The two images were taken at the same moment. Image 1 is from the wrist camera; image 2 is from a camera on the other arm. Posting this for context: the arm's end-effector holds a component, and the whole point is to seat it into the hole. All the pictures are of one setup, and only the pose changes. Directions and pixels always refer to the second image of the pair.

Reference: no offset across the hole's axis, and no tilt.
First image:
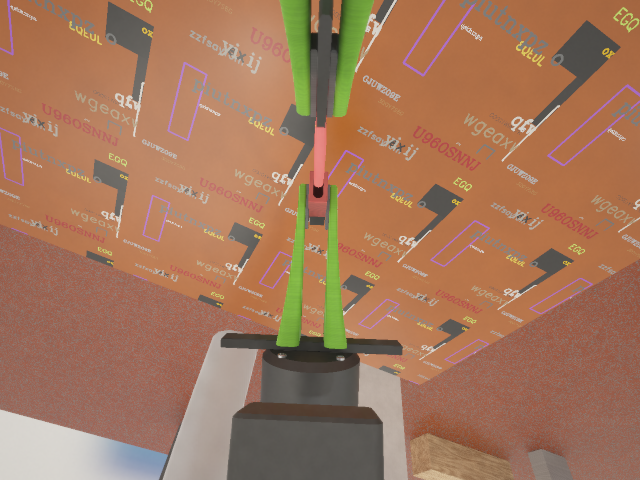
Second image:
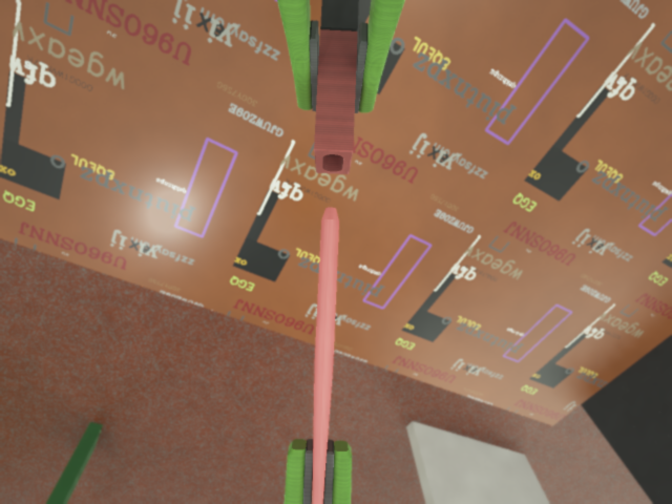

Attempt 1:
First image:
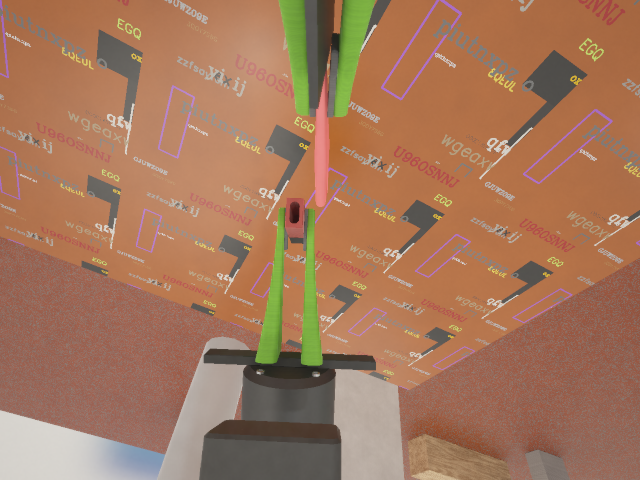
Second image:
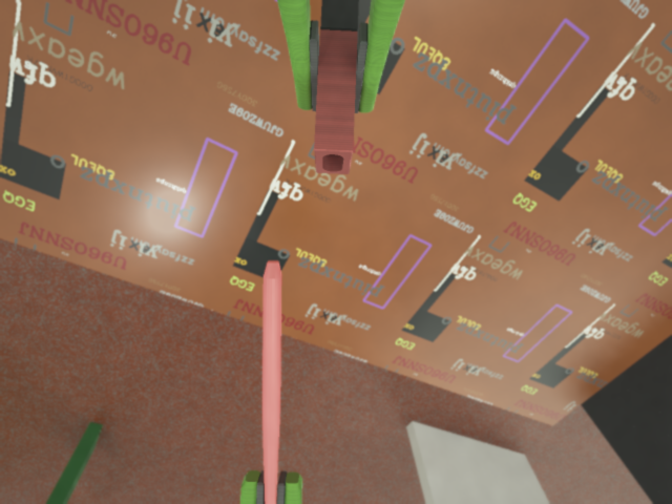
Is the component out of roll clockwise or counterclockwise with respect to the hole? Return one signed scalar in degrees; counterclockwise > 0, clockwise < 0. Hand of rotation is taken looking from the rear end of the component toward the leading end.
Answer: -7
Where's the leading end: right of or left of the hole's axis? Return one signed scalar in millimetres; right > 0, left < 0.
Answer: -15.7
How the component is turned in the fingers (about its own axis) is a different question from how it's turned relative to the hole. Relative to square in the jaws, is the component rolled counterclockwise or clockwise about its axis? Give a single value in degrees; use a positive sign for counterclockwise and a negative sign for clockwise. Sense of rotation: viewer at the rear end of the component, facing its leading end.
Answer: -7
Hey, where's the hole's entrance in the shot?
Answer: [332, 163]

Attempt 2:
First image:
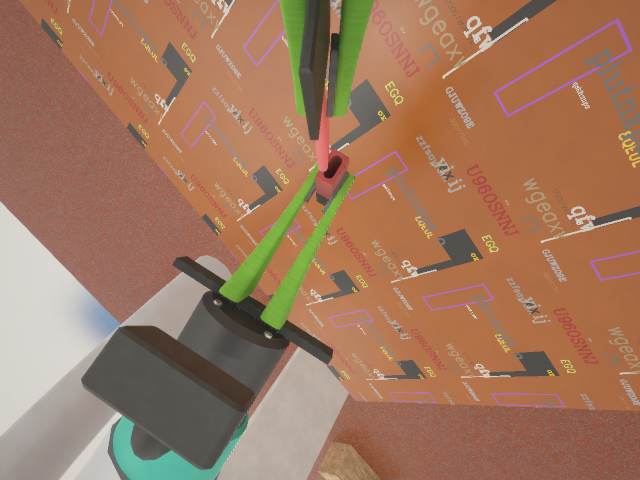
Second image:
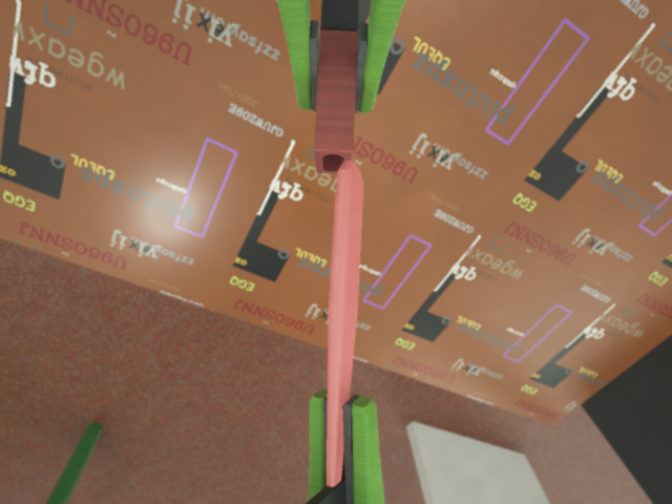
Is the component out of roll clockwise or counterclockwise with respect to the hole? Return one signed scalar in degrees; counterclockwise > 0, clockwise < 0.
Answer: 25
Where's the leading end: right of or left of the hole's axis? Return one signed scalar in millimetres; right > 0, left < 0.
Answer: 5.5
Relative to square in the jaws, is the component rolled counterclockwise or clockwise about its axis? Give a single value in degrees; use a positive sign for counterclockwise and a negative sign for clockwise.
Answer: -4
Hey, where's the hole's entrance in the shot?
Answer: [332, 163]
